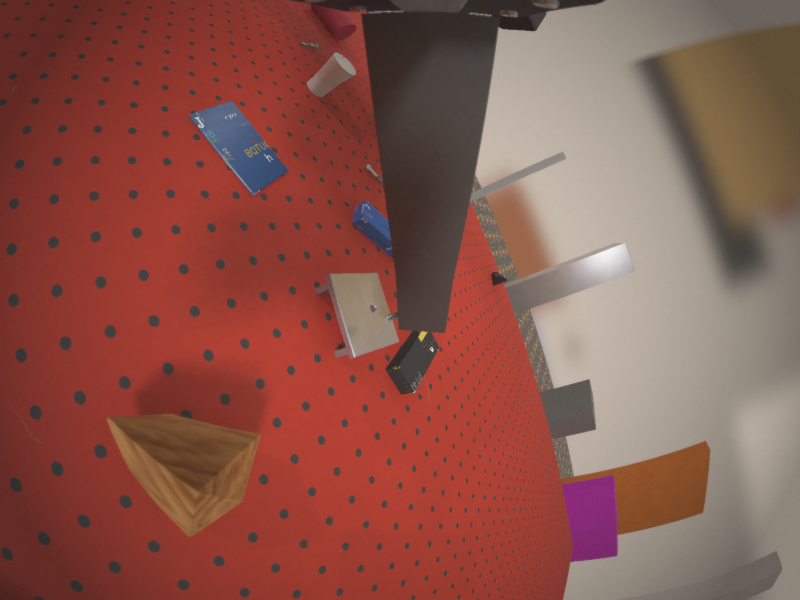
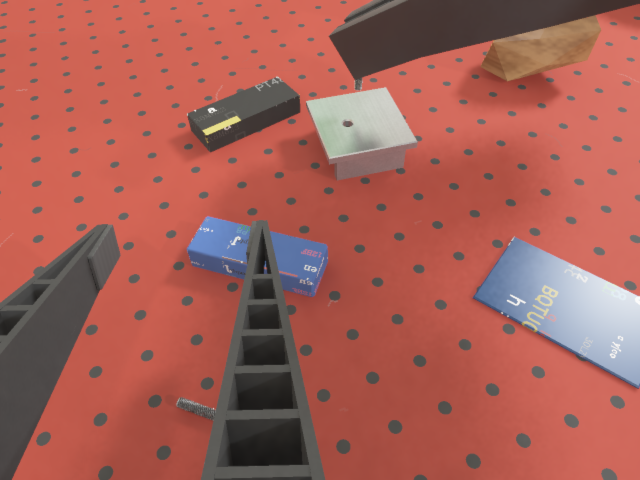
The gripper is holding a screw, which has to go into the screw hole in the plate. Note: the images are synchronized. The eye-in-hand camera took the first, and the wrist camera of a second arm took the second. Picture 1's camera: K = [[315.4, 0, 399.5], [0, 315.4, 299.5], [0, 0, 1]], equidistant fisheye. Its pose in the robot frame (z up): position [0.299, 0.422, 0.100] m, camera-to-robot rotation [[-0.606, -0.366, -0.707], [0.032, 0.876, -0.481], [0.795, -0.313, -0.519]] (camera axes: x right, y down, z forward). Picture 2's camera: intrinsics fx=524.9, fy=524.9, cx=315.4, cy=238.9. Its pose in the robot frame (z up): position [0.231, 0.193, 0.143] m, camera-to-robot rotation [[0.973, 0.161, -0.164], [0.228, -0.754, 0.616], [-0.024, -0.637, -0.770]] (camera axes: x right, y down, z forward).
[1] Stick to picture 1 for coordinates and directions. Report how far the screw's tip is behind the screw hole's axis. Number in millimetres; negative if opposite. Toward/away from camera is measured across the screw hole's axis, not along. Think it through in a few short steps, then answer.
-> Picture 1: tip at [387, 318], screw hole at [373, 308]
Picture 2: tip at [358, 88], screw hole at [347, 122]
Let g be the gap along the axis, d the offset away from picture 1's camera, and s the offset downward in picture 1
s ≈ 6.4 mm
In picture 1 it looks 3.8 mm out along the axis: 0.81 g + 0.59 d - 0.02 s = 3.8
In picture 2 it looks 3.5 mm across the axis (right is positive): -0.92 d - 0.39 s = 3.5
Solving: g = 9.6 mm, d = -6.5 mm
So: -6.5
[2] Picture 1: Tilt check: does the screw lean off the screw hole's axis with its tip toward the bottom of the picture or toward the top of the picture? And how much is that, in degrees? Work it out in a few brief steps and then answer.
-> Tip at [387, 318]
10 mm back along its center line: [405, 312]
If it were straight, that would be at [406, 311]
The difference has a component of 0.7 px toward the bottom of the picture
At about 2.44 px/mm, that's 0.7 / 2.44 = 0.3 mm
Its rear end leans asin(0.3 / 10) = 2° that way, so its tip points toward the top of the picture
So: 2° up
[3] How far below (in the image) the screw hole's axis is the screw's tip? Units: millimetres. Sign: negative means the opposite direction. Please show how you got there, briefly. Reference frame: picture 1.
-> Tip at [387, 318], screw hole at [373, 308]
Gap along the axis ≈ 9.7 mm
Pushed straight in, it lands at [370, 324]
Its miss has a component of 14.2 px toward the bottom of the picture
Scale that way ≈ 2.21 px/mm
Offset = 14.2 / 2.21 = 6.4 mm
So: 6.4
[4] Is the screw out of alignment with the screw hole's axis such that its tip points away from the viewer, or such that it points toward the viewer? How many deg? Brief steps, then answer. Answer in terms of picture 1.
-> Tip at [387, 318]
10 mm back along its center line: [405, 312]
If it were straight, that would be at [406, 311]
The difference has a component of 0.5 px toward the viewer
At about 1.26 px/mm, that's 0.5 / 1.26 = 0.4 mm
Its rear end leans asin(0.4 / 10) = 2° that way, so its tip points away from the viewer
So: 2° away
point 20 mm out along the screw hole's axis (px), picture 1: [408, 294]
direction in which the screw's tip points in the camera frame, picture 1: [-0.78, 0.28, 0.56]
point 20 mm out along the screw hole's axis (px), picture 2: [349, 77]
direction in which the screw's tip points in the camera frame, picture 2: [-0.01, 0.67, 0.74]
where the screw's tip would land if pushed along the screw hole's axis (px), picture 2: [357, 109]
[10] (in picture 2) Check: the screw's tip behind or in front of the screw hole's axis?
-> behind
